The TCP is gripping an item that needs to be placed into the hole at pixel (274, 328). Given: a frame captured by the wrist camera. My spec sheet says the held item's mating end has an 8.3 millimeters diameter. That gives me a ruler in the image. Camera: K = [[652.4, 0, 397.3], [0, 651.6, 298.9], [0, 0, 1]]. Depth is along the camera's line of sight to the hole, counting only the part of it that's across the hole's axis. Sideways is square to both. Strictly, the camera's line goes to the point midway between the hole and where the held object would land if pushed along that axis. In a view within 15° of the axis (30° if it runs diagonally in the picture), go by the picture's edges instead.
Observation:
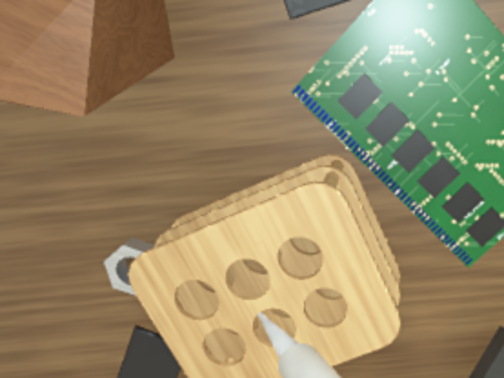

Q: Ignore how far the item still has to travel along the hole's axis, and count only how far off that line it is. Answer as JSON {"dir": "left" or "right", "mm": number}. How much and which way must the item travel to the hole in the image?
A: {"dir": "right", "mm": 6}
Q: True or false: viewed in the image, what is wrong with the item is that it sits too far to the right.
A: False
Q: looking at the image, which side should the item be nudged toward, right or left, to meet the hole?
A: right
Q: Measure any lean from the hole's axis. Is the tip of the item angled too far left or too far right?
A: Too far left
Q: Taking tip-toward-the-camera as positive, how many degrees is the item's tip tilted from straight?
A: -16 degrees
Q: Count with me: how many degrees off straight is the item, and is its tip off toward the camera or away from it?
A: 16 degrees, away from the camera.
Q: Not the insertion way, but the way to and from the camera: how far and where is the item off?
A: 5 mm too close to the camera
